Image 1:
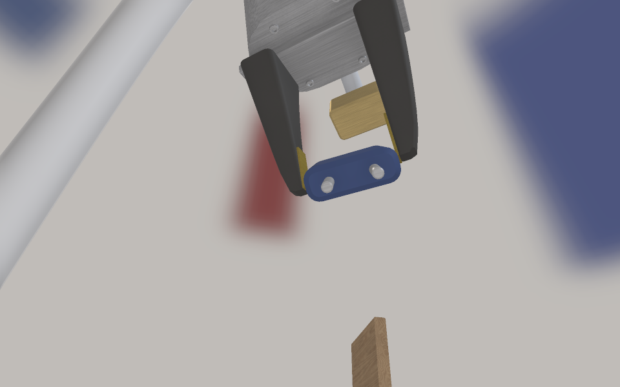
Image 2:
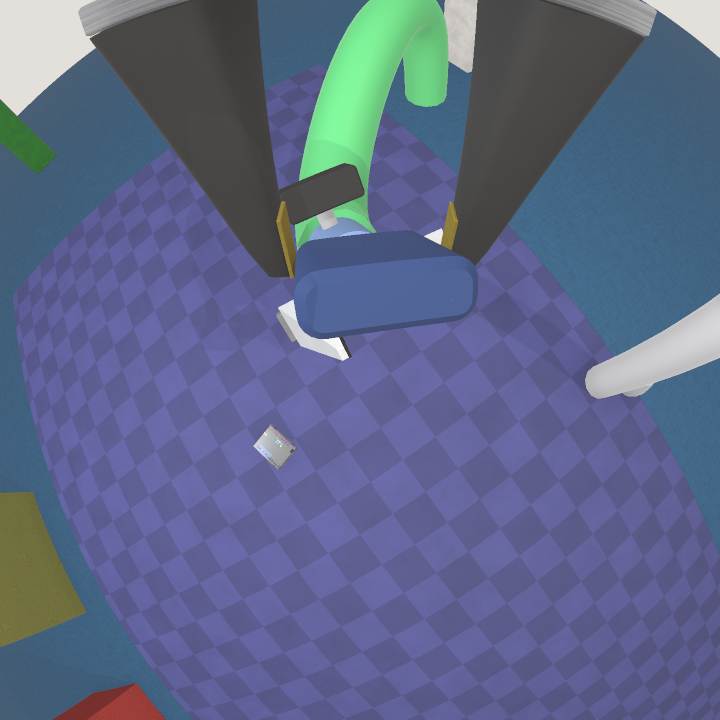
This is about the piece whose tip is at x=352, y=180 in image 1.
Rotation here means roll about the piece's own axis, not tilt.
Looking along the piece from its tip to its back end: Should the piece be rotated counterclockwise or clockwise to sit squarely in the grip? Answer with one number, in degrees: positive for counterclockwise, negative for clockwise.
4.5
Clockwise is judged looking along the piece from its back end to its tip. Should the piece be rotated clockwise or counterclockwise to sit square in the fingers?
Clockwise
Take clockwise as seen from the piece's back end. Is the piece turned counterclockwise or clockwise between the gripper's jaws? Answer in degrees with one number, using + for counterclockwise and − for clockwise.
4.5
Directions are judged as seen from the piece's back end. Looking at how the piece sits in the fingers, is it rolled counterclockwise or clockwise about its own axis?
Counterclockwise
